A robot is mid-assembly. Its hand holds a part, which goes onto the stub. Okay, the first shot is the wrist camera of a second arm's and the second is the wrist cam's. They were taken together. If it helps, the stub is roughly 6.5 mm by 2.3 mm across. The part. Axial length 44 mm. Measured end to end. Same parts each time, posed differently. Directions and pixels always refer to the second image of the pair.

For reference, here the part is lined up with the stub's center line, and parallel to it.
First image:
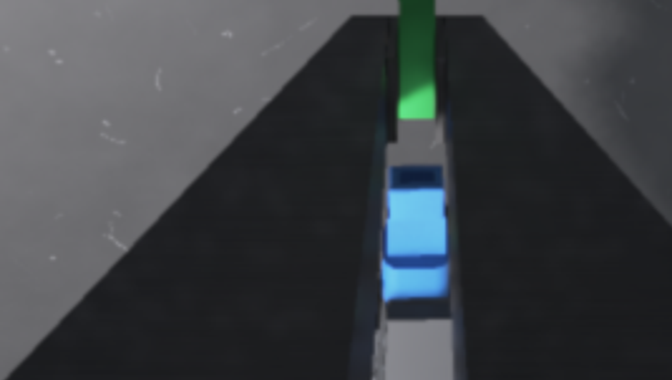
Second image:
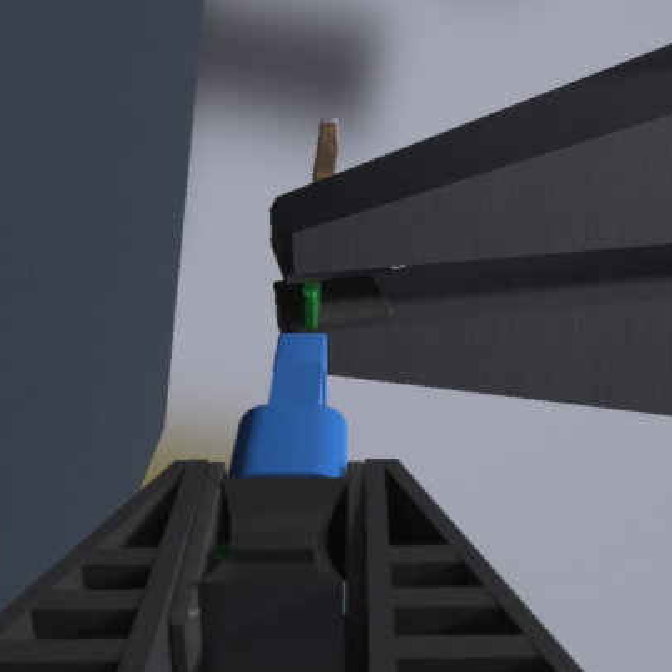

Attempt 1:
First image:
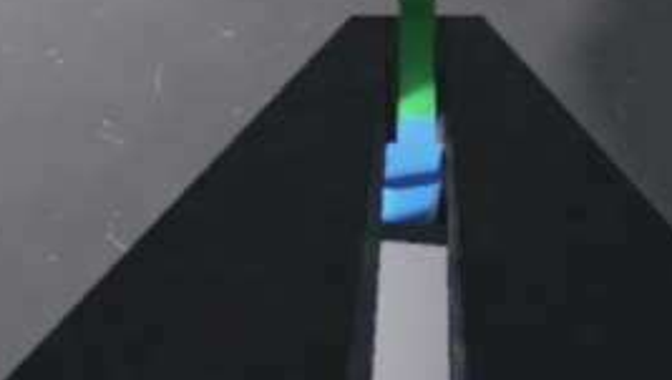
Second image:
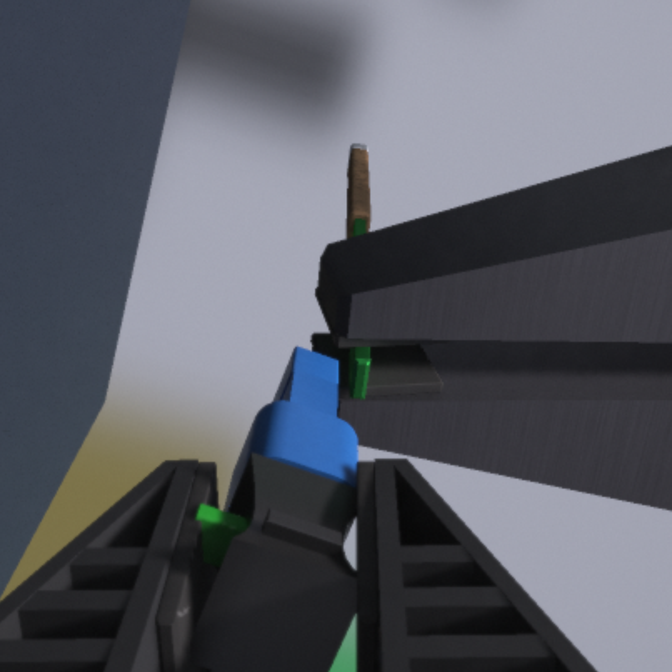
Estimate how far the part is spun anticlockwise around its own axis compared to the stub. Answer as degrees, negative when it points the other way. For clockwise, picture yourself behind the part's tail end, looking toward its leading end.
-14
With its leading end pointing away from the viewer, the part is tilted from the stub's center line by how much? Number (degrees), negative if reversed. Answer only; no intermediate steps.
6
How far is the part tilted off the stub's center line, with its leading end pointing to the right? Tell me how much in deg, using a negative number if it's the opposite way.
0
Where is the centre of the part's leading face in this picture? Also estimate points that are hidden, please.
(303, 386)
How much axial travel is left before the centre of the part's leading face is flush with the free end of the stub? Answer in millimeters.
2 mm

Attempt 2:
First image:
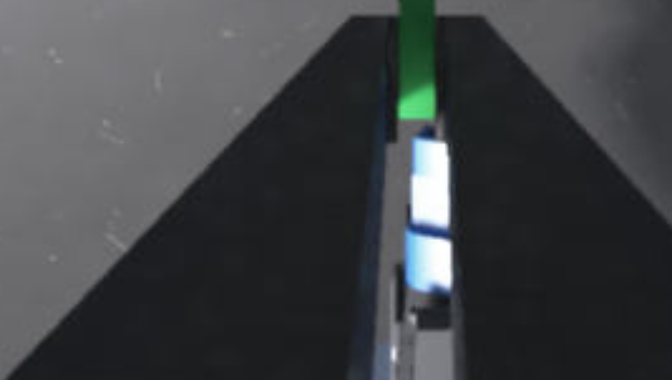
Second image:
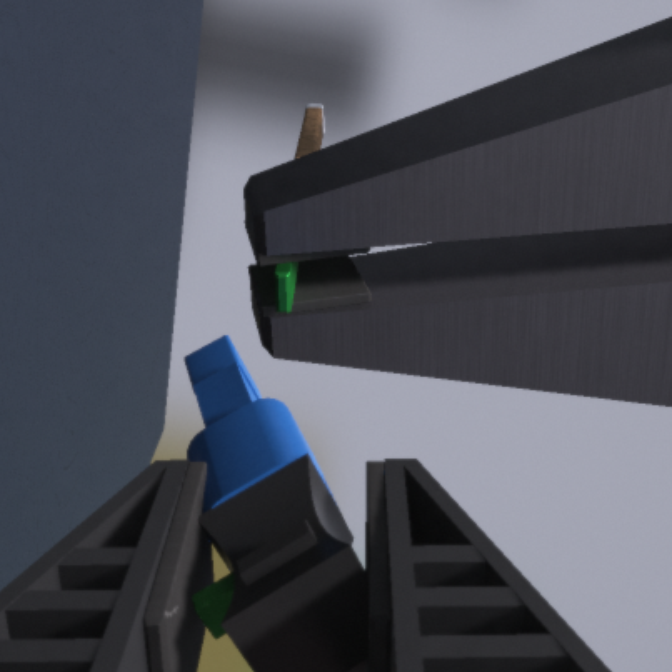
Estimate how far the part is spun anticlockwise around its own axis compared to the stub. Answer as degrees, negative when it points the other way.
22
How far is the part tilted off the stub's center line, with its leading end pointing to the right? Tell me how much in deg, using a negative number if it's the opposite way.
-18
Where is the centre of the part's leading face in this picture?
(222, 374)
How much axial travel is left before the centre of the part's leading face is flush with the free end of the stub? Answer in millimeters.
13 mm

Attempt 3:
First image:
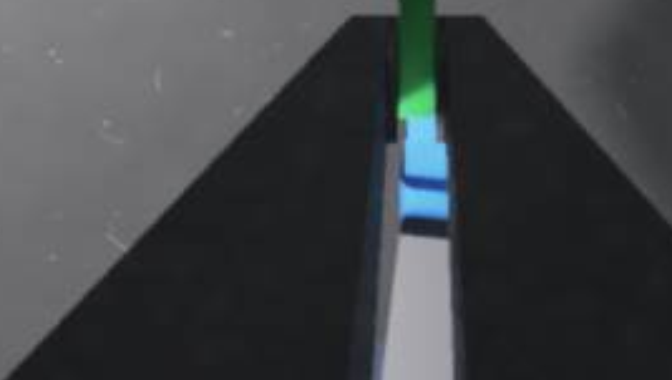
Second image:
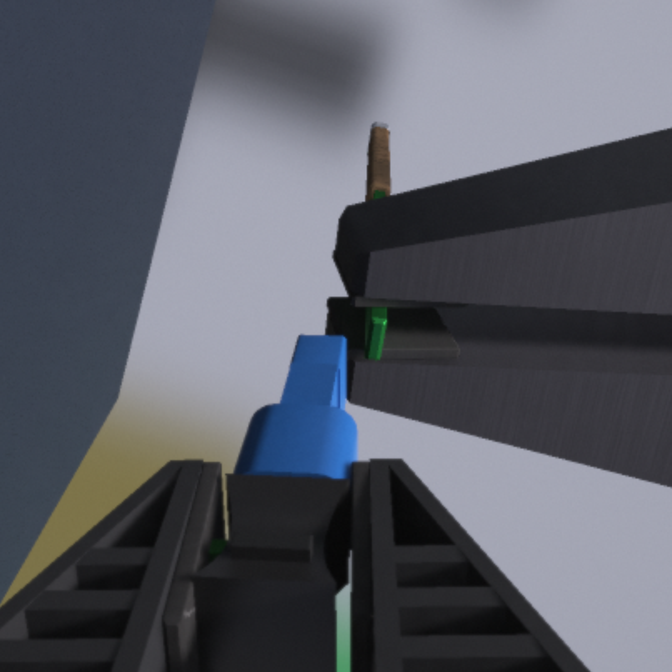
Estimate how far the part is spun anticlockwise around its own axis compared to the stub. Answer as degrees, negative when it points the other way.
8
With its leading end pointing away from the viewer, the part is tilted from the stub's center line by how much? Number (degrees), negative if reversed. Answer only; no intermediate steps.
0
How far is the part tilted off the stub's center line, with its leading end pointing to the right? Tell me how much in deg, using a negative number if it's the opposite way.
2
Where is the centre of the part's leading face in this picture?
(322, 369)
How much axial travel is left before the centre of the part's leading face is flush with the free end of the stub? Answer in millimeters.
3 mm
